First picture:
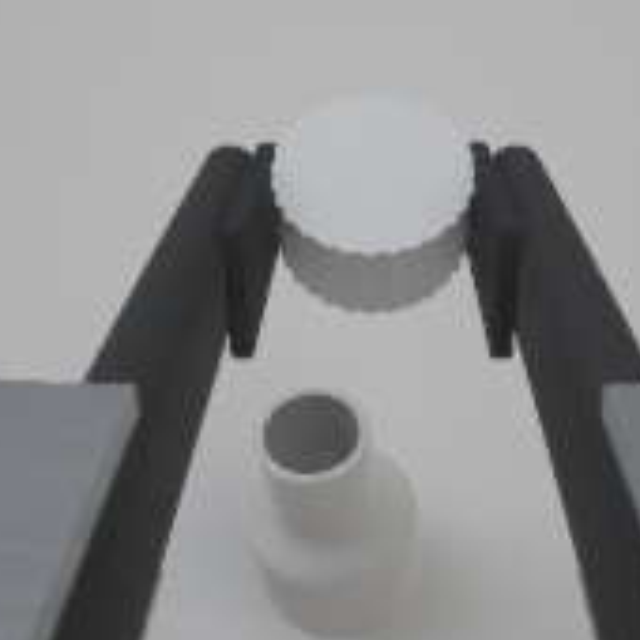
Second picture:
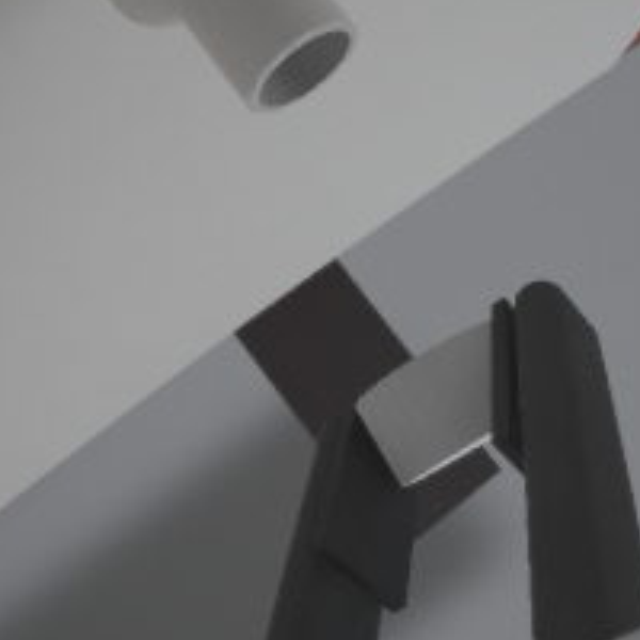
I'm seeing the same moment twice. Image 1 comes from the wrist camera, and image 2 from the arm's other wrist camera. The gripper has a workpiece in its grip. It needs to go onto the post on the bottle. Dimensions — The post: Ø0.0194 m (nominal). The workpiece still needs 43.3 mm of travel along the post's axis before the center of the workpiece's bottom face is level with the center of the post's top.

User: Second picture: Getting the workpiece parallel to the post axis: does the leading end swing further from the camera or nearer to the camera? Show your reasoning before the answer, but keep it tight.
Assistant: If it were straight, the workpiece would be seen about 90° from end-on
It's seen about 82° from end-on
Its tail end leans 90 - 82 = 8° nearer to the camera, so its leading end points further from the camera
So: nearer

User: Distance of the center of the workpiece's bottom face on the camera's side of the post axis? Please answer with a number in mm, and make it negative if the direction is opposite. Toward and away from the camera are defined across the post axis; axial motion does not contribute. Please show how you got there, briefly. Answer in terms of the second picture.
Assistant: The second picture: leading end at (431, 363), post at (305, 69)
The first picture: leading end at (372, 232), post at (311, 433)
Let g be the gap along the axis, d the offset away from the second picture's camera, and s the offset to the right in the second picture
s ≈ -11.5 mm
In the second picture it looks 42.3 mm out along the axis: 0.93 g + 0.38 d + 0.02 s = 42.3
In the first picture it looks 13.0 mm across the axis (right is positive): 0.53 d - 0.85 s = 13.0
Solving: g = 43.2 mm, d = 6.1 mm
So: -6.1

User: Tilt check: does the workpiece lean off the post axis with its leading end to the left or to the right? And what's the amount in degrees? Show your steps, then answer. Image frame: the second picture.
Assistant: Leading end at (431, 363)
10 mm back along its center line: (467, 424)
If it were straight, that would be at (475, 419)
The difference has a component of 8.3 px to the left
At about 7.12 px/mm, that's 8.3 / 7.12 = 1.2 mm
Its tail end leans asin(1.2 / 10) = 7° that way, so its leading end points to the right
So: 7° right

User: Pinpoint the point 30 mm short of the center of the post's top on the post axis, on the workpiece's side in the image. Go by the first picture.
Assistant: (286, 314)

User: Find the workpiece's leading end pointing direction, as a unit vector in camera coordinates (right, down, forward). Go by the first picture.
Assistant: [0.00, 0.60, 0.80]

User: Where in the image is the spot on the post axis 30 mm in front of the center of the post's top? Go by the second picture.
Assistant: (435, 233)

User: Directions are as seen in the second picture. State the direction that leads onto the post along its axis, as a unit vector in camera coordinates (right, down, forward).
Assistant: [-0.61, -0.79, 0.05]

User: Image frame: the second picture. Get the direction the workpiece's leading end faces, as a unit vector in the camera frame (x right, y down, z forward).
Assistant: [-0.51, -0.84, 0.19]

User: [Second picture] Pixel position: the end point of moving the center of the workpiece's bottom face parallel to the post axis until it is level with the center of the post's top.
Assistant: (252, 131)

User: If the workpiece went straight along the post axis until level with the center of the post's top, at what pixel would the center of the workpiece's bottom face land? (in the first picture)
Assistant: (390, 420)
